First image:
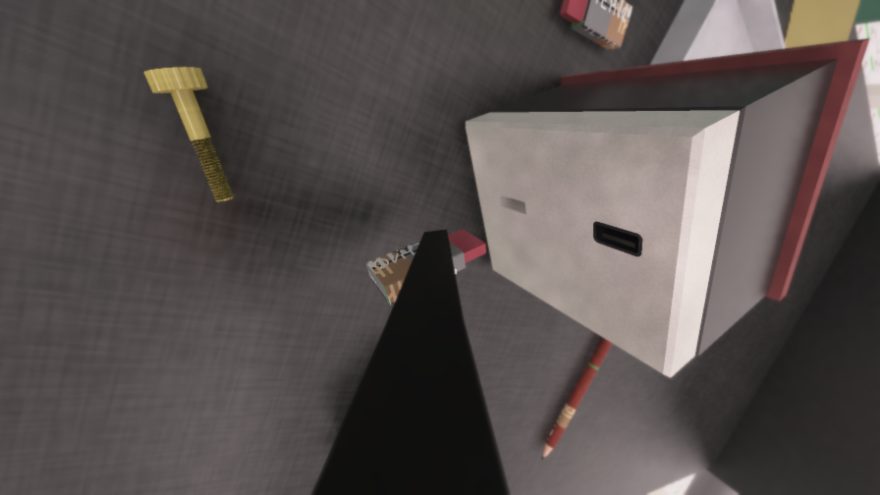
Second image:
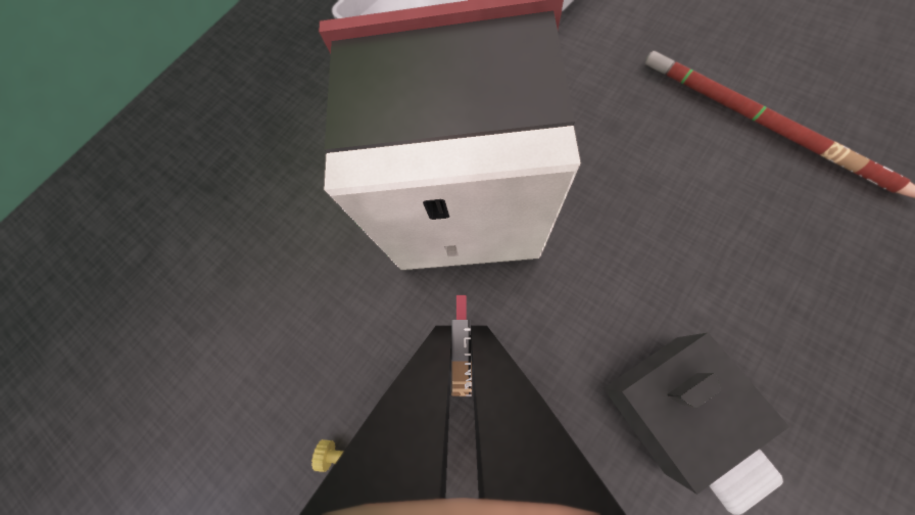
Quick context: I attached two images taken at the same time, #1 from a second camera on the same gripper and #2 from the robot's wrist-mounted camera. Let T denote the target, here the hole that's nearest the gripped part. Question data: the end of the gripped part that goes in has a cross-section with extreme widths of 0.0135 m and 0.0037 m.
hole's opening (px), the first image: (512,204)
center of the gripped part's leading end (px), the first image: (474,240)
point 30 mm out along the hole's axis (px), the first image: (445,236)
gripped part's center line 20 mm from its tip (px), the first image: (423,262)
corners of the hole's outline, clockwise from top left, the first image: (499,194), (524,202), (526,214), (500,205)
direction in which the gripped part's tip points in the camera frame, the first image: [0.86, -0.37, 0.36]
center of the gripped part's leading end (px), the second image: (461,298)
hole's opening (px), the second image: (451,251)
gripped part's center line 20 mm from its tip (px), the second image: (461,349)
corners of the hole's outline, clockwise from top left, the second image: (444,246), (455,245), (458,255), (448,256)
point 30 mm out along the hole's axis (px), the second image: (455,320)
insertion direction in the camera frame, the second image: [-0.06, -0.95, 0.30]
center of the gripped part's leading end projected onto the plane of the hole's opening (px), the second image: (457,246)
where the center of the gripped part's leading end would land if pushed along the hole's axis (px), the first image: (523,215)
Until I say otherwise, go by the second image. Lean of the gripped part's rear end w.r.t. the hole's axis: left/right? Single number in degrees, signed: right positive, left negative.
-3
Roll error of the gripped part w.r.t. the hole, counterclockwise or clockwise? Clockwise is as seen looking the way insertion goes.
clockwise
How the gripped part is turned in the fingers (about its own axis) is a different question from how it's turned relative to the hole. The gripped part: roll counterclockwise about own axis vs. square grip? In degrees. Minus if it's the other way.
0
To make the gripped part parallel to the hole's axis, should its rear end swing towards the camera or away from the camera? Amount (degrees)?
0°
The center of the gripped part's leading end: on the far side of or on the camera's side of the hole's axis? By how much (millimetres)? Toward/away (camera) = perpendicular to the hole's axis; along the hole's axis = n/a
5.7 mm to the camera's side
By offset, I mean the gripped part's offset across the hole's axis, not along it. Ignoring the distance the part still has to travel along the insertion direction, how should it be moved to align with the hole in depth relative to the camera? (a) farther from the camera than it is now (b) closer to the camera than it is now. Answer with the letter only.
a
